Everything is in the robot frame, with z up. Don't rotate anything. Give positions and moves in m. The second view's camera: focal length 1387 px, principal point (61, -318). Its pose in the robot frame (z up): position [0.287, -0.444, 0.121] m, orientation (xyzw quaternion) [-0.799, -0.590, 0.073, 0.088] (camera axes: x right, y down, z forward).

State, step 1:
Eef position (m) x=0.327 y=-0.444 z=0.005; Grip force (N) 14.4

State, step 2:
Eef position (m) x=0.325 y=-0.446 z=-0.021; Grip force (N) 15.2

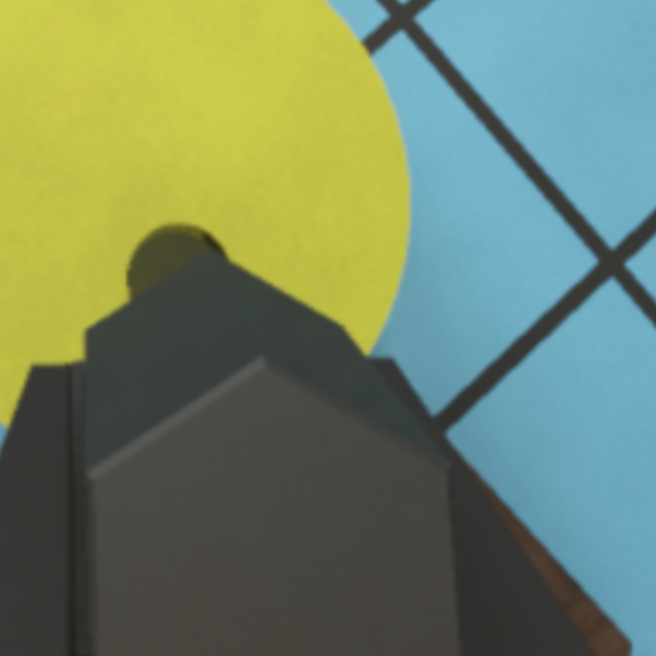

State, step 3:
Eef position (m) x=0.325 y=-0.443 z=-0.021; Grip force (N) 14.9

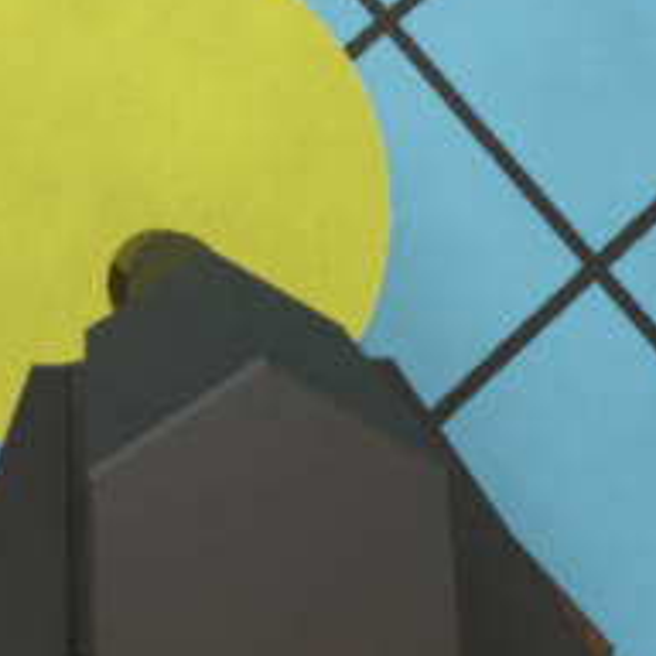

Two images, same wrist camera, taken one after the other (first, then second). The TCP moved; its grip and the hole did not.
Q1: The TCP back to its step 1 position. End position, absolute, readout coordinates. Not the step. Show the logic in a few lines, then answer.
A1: Now at x=0.325 y=-0.443 z=-0.021
Move by x=0.002 y=-0.001 z=0.026
x: 0.325 + 0.002 = 0.327
y: -0.443 - 0.001 = -0.444
z: -0.021 + 0.026 = 0.005
Answer: x=0.327 y=-0.444 z=0.005

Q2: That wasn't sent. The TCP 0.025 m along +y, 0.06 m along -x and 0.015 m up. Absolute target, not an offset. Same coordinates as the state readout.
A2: x=0.265 y=-0.418 z=-0.006
